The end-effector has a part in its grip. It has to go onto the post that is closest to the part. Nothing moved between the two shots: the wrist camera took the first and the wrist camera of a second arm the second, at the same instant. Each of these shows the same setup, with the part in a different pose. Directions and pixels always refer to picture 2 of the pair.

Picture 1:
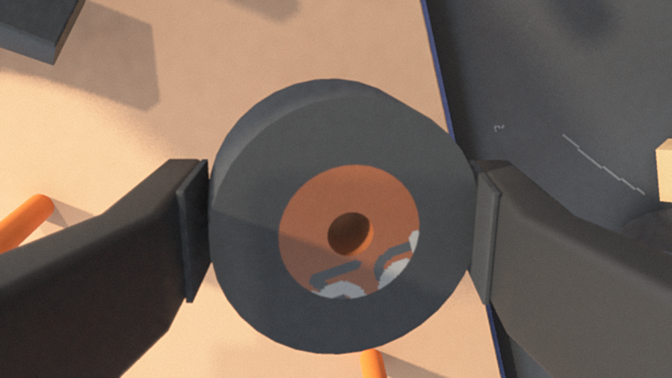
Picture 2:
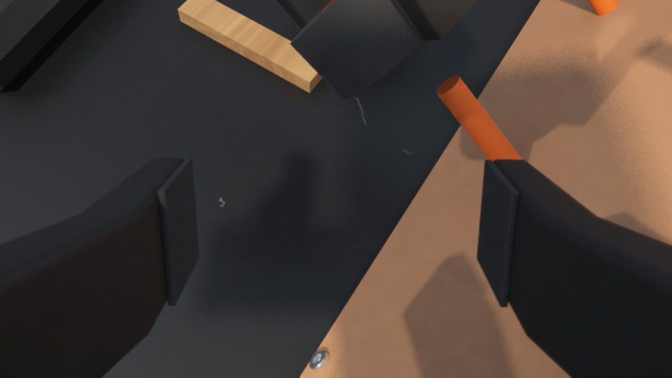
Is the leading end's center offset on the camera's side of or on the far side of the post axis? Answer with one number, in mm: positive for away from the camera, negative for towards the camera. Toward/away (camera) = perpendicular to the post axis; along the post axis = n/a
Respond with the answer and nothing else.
3.9
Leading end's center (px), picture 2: (408, 38)

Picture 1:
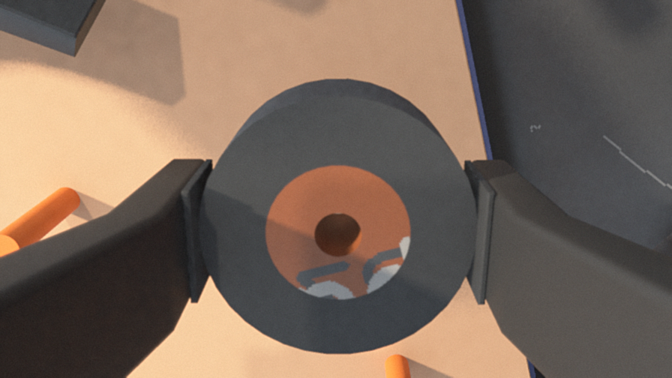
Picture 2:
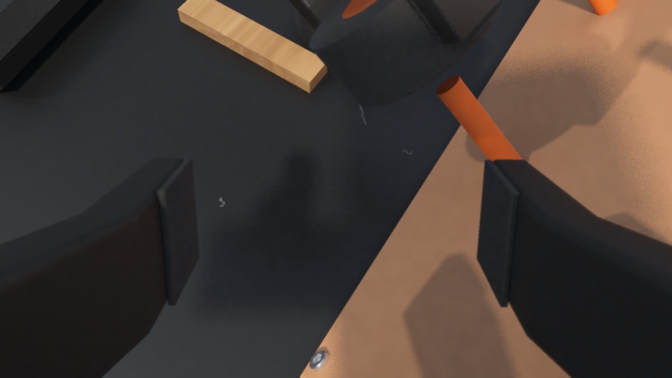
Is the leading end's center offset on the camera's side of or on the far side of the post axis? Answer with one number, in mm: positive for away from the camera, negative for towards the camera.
3.1
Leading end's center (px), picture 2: (427, 47)

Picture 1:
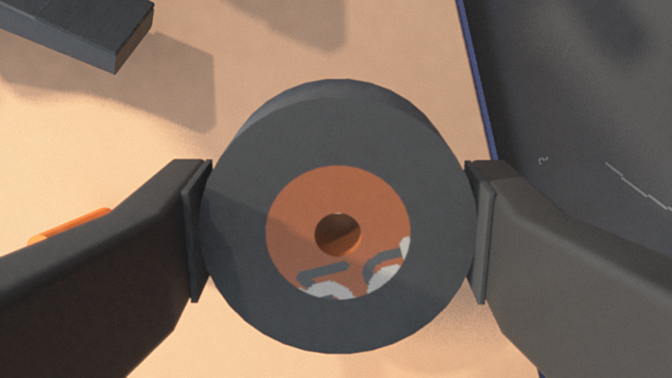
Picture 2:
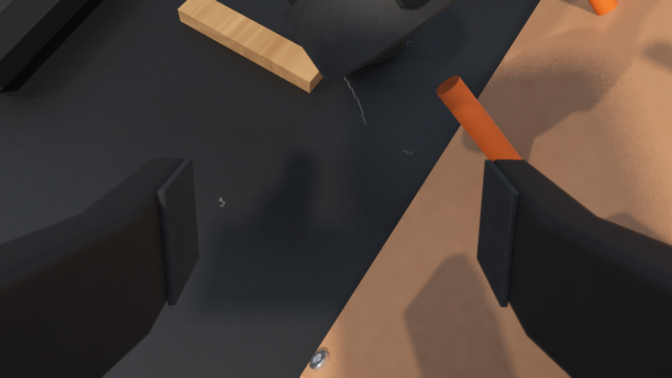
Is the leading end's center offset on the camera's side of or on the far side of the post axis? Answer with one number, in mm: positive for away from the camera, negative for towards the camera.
2.8
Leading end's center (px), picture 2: (400, 30)

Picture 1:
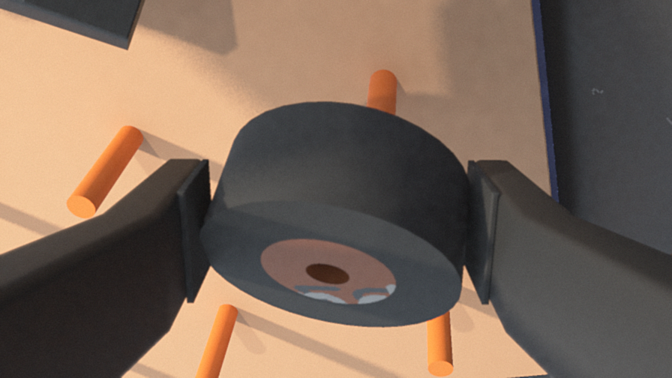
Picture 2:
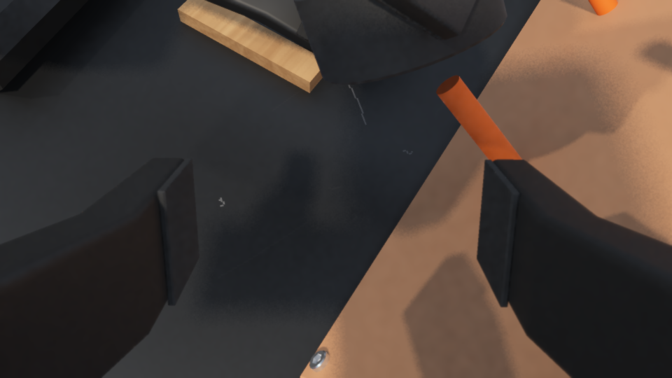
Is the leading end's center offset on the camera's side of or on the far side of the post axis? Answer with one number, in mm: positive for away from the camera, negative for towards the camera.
-5.7
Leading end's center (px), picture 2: (412, 46)

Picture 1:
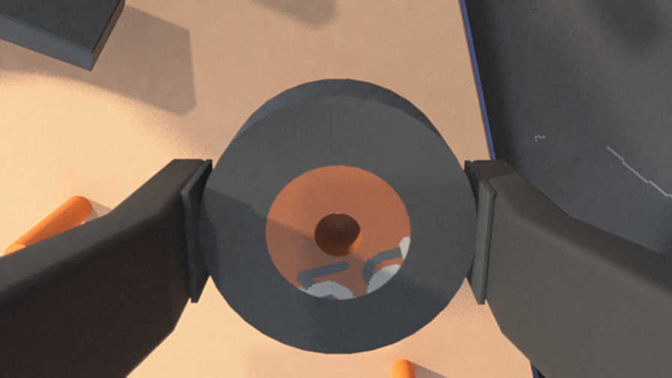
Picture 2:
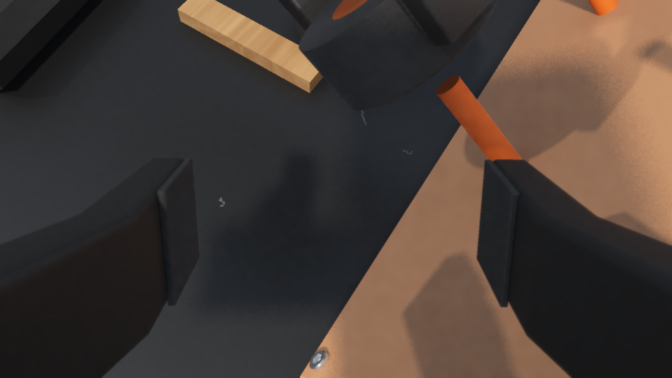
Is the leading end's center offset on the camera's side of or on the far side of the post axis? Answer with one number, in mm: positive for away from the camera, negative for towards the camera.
0.0
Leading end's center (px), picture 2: (419, 48)

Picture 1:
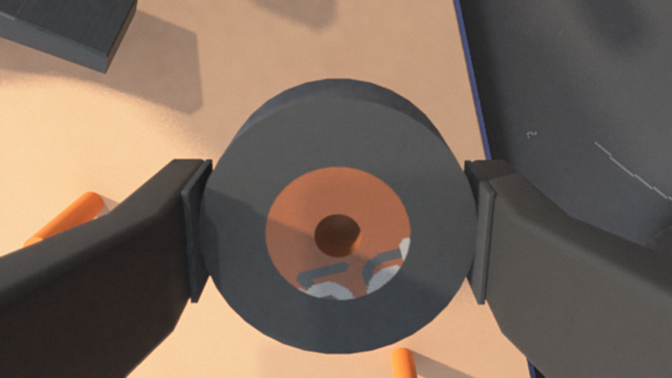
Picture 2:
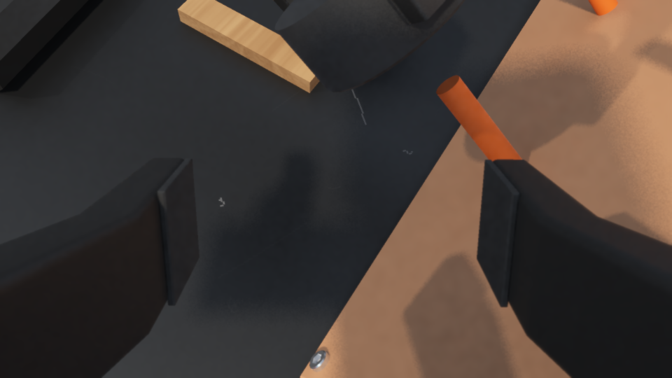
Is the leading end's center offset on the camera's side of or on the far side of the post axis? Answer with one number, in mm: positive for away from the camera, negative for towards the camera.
-0.7
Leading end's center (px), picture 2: (398, 30)
